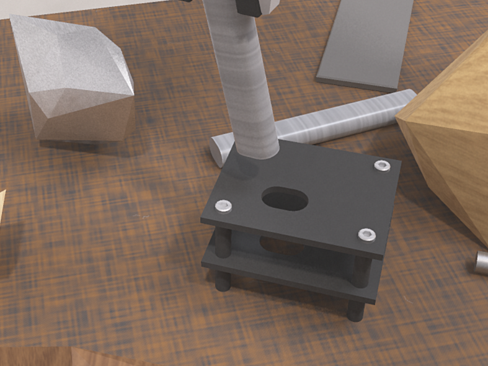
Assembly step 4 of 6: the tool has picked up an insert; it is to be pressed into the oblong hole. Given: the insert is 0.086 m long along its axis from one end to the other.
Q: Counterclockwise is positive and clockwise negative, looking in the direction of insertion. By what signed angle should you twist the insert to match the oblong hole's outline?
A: +18.3°
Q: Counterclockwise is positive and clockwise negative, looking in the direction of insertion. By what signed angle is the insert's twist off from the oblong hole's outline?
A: -18.3°
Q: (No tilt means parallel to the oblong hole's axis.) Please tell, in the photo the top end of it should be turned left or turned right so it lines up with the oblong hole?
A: right
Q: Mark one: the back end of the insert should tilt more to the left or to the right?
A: right
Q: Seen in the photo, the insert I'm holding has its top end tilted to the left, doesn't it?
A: Yes
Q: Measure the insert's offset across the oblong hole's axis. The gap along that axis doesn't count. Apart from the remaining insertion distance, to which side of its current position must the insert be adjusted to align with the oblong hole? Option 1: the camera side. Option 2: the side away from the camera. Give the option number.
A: 1
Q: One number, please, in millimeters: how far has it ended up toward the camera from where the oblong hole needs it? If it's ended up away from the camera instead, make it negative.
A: -7 mm
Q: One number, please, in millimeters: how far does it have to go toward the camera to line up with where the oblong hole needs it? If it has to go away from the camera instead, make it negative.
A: +7 mm
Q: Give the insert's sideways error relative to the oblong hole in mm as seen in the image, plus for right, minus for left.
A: -9 mm
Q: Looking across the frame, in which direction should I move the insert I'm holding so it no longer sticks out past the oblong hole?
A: To the right.
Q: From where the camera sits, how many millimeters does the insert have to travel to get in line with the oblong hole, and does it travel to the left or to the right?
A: 9 mm, to the right
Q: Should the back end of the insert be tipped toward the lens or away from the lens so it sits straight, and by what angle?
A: Toward the lens, 1.7°
